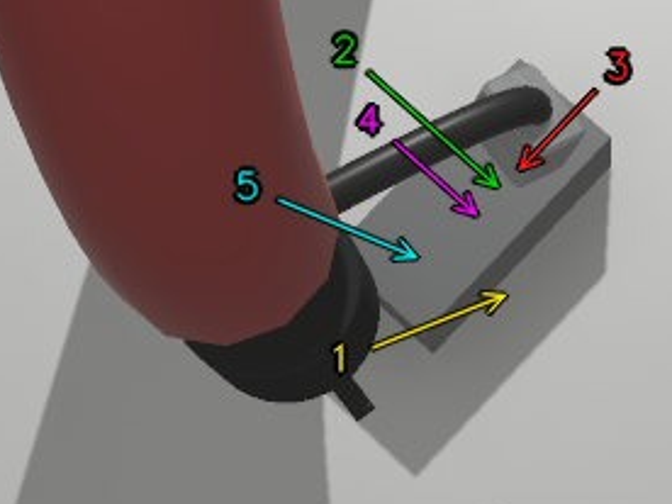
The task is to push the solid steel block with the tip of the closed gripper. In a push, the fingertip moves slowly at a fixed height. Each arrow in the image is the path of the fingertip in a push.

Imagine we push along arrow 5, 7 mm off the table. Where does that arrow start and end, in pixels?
From [278, 199] to [415, 256]

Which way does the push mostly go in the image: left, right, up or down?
right

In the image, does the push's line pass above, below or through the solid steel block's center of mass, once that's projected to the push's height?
Below it

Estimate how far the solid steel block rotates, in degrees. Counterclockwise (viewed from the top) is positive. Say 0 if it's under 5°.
30
